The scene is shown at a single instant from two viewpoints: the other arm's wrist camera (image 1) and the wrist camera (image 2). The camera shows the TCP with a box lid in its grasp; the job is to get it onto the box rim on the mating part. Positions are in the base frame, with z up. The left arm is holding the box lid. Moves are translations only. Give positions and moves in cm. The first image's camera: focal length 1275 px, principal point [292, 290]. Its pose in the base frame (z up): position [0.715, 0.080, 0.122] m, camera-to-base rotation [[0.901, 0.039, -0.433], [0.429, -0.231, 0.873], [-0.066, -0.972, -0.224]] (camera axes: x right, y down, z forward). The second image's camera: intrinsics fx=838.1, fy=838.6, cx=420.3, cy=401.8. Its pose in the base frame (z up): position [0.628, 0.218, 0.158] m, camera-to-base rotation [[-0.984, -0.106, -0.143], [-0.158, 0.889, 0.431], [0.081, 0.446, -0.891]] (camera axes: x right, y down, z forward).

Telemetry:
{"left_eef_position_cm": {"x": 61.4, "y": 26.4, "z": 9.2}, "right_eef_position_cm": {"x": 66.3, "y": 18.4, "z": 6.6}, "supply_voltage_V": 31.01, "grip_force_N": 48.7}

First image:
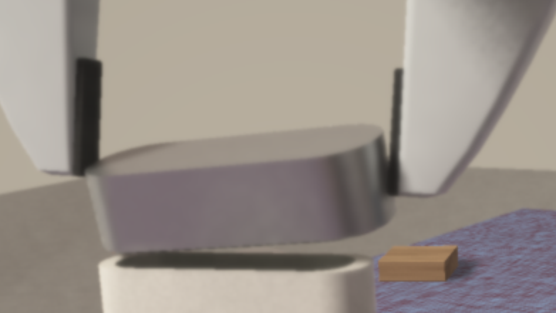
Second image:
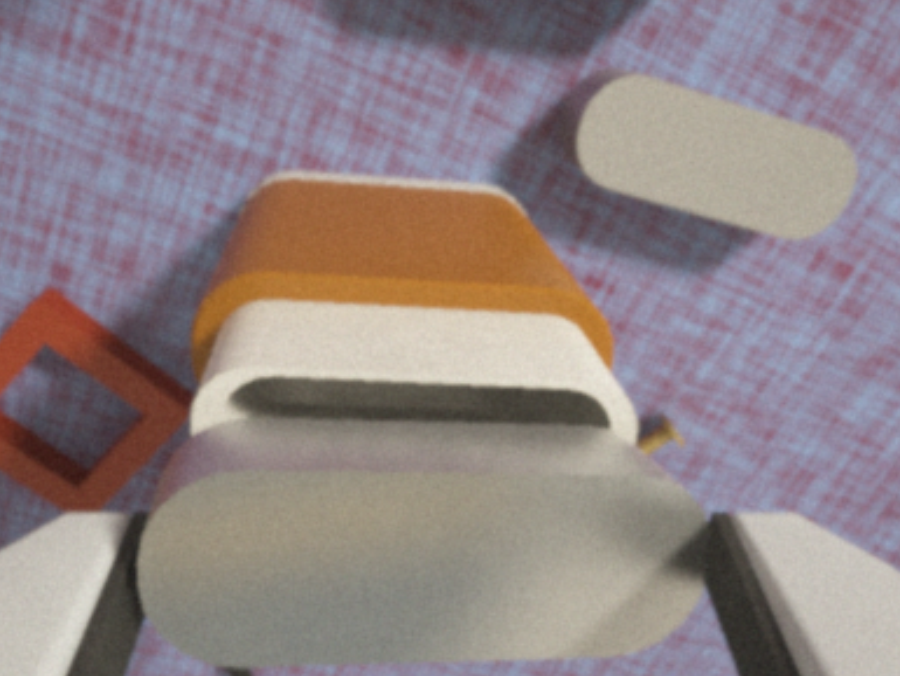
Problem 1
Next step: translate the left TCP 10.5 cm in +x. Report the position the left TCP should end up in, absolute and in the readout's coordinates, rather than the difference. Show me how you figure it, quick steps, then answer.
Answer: Now at {"x": 61.4, "y": 26.4, "z": 9.2}
Move by {"x": 10.5, "y": 0.0, "z": 0.0}
x: 61.4 + 10.5 = 71.9
y: 26.4 + 0.0 = 26.4
z: 9.2 + 0.0 = 9.2
Answer: {"x": 71.9, "y": 26.4, "z": 9.2}
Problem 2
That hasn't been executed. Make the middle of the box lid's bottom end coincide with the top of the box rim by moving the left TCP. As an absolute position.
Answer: {"x": 61.4, "y": 25.8, "z": 8.8}
